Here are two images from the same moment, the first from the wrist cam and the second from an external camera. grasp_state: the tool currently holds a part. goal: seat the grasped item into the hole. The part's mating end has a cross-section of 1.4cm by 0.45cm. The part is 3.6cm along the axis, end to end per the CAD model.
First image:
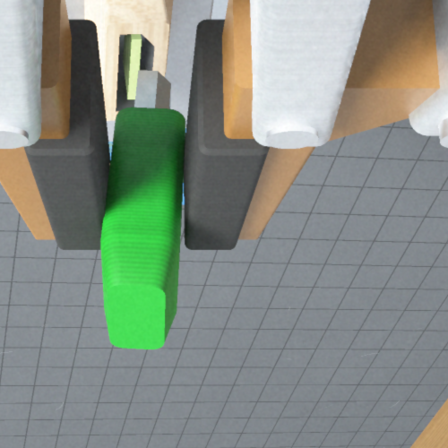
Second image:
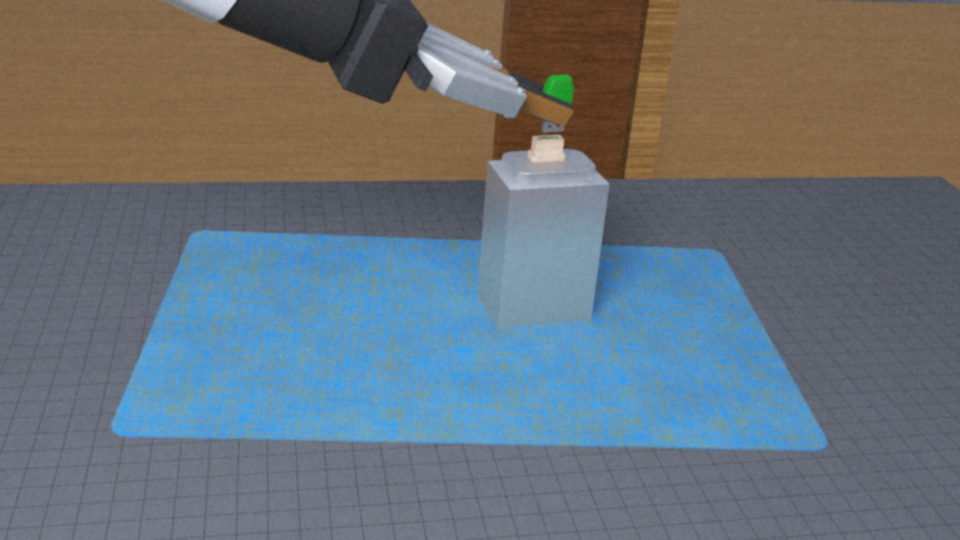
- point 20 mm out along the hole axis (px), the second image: [551, 107]
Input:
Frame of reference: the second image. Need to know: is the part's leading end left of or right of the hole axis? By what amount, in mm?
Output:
right, 1.6 mm
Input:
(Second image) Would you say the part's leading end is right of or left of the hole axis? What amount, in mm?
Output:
right, 1.6 mm
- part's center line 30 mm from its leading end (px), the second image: [559, 87]
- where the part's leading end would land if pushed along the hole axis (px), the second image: [551, 136]
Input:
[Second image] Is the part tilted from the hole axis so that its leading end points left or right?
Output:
left
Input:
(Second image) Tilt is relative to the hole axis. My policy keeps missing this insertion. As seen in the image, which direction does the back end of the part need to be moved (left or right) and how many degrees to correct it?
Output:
Left, 3 degrees
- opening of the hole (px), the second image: [548, 138]
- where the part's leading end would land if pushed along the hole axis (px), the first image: [151, 88]
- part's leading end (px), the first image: [154, 107]
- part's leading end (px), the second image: [551, 130]
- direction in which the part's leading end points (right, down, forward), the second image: [-0.11, 0.80, 0.60]
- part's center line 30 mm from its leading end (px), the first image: [140, 276]
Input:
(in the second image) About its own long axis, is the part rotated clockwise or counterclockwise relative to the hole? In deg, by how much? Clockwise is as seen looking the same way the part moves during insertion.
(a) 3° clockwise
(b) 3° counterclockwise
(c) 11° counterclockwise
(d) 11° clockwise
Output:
b
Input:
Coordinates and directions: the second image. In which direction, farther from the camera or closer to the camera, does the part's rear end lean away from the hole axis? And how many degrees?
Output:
closer, 9°
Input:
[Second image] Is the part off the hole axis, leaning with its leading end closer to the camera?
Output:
no
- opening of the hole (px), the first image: [135, 74]
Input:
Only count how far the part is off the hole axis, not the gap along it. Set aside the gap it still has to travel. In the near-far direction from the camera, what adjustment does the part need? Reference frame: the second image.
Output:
Move it nearer the camera.
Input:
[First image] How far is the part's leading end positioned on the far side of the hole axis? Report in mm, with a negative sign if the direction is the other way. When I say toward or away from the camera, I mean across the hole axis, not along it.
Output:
3.2
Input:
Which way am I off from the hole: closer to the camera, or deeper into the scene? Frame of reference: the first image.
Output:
Deeper into the scene.
